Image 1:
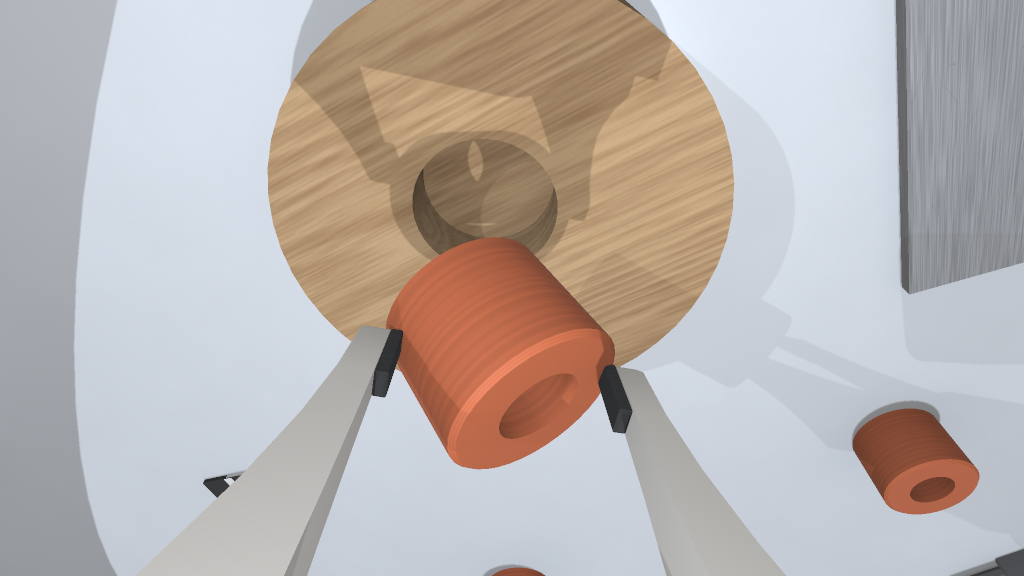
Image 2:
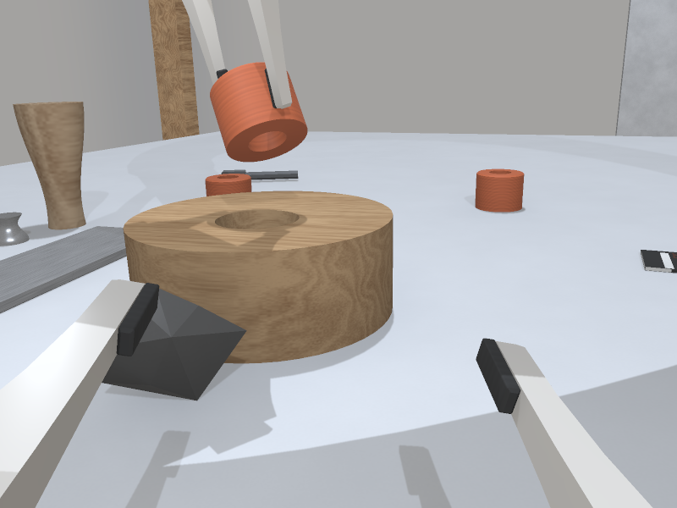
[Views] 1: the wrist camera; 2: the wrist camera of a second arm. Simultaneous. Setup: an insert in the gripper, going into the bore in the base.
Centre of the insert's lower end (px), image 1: [466, 308]
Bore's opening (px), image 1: [485, 209]
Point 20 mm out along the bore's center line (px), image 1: [479, 252]
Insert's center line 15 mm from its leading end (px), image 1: [505, 360]
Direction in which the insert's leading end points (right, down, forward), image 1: [-0.52, -0.62, 0.58]
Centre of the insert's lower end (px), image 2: [267, 141]
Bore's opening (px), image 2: [257, 218]
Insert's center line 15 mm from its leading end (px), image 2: [257, 109]
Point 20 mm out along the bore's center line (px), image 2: [254, 170]
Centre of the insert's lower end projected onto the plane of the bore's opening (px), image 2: [271, 216]
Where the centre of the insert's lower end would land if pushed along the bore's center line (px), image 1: [477, 233]

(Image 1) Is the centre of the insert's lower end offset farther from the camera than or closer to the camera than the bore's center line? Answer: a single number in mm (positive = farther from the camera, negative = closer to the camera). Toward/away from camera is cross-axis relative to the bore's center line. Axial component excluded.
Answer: 7

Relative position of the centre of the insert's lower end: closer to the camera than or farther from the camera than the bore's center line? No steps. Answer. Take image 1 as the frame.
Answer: Farther

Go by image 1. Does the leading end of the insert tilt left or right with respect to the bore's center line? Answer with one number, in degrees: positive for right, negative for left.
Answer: -34

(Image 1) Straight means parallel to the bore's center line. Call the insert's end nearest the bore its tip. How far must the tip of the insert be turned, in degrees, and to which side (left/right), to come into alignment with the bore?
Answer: 34 degrees, right

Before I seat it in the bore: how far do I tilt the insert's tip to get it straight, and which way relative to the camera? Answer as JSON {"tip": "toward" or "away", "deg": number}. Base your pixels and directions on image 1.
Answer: {"tip": "away", "deg": 7}

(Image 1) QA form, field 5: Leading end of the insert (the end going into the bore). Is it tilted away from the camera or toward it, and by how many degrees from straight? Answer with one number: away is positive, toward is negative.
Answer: -7°

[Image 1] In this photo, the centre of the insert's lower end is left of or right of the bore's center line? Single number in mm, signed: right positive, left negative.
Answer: -1

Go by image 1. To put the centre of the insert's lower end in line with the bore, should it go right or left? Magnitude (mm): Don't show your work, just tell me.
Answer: 1 mm right

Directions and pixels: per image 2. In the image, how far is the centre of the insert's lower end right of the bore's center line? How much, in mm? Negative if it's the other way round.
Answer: 6

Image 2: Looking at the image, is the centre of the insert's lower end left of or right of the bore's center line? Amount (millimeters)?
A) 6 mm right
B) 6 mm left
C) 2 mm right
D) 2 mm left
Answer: A
